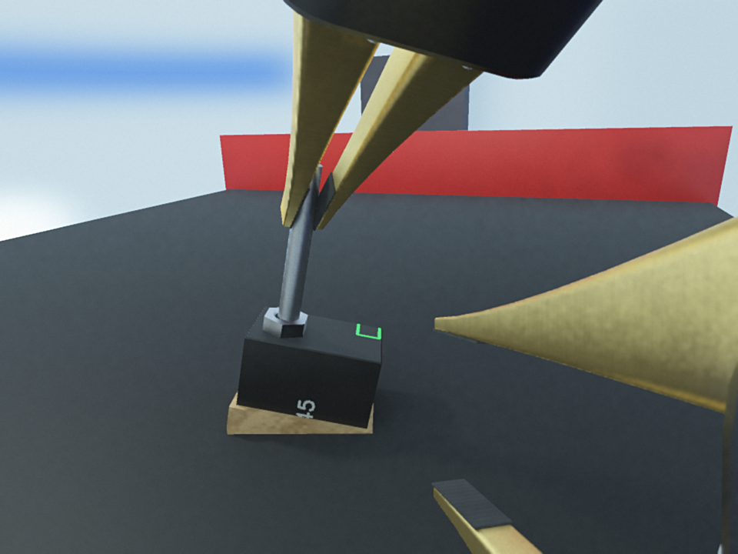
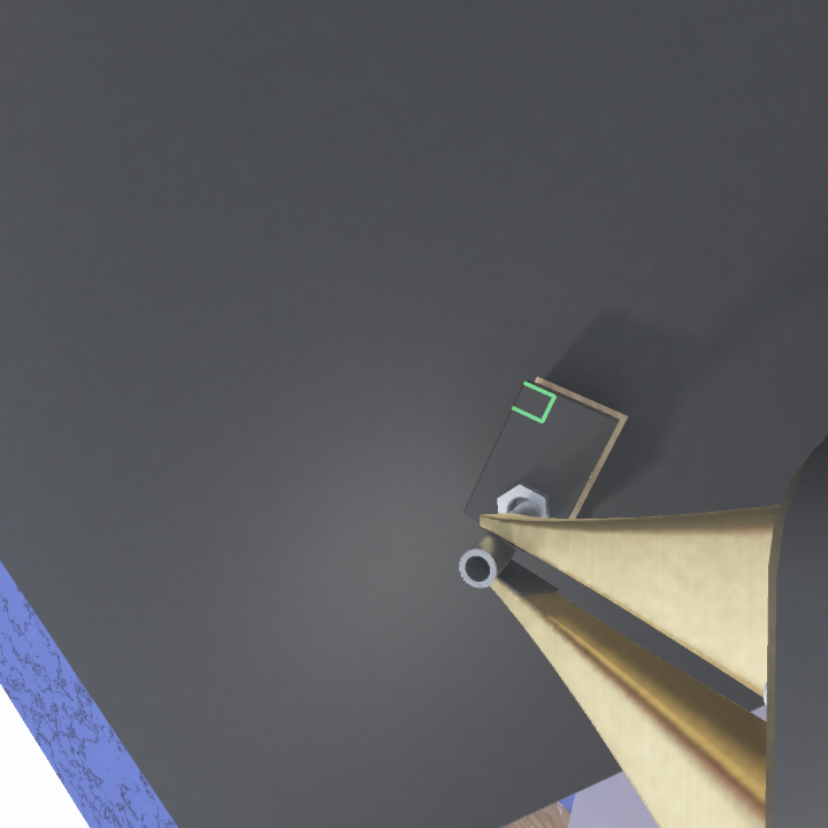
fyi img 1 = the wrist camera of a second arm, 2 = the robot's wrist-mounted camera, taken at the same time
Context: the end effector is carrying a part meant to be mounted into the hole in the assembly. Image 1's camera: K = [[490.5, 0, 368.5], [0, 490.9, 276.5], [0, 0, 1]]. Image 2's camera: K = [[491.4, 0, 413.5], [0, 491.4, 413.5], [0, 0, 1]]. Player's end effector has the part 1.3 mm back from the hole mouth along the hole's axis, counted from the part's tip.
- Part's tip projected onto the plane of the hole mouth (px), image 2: [529, 512]
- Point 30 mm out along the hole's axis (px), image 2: [507, 526]
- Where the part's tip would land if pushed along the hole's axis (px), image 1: [288, 318]
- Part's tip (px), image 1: [288, 316]
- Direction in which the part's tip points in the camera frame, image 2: [0.40, -0.02, 0.92]
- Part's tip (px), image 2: [529, 513]
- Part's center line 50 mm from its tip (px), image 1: [301, 229]
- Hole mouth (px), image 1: [286, 315]
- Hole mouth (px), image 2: [521, 512]
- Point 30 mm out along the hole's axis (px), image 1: [294, 265]

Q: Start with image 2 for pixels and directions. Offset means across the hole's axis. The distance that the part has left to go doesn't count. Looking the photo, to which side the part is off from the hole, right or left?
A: Right
